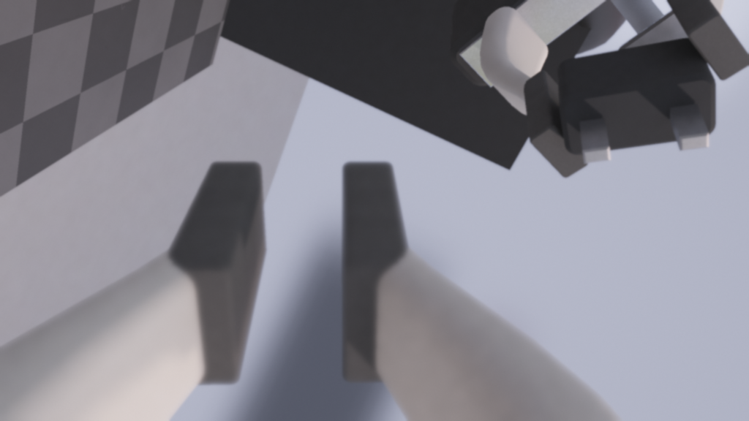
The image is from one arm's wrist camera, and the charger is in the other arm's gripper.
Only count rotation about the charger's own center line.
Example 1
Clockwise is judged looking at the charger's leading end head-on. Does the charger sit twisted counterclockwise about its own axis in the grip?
No

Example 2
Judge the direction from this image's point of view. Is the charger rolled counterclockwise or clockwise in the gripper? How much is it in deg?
28.4° clockwise

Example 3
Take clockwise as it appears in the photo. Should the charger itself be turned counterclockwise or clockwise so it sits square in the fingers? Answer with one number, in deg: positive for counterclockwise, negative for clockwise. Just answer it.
+28.4
